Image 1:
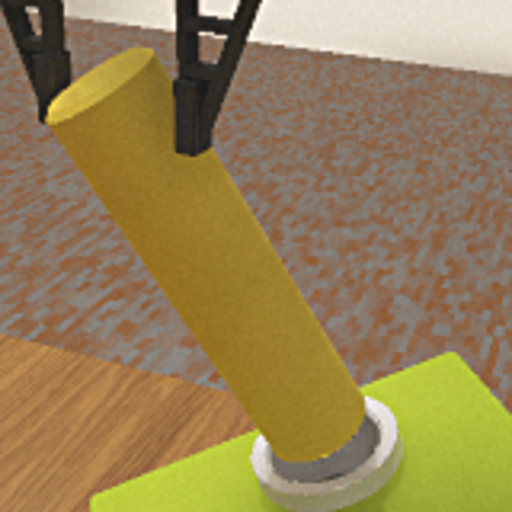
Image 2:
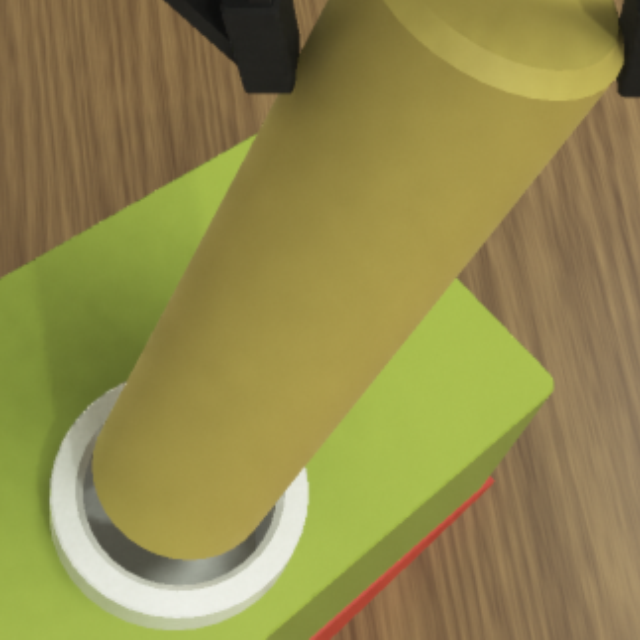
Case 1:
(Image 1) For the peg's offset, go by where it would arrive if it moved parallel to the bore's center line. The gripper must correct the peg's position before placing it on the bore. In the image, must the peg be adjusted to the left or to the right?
To the left

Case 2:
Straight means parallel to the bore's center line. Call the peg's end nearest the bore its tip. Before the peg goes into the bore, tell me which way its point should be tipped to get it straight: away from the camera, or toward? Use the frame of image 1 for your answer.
Away

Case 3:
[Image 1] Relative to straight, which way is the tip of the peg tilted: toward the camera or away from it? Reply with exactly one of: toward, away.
toward

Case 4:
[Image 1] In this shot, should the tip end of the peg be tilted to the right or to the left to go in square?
It should be tilted to the left.
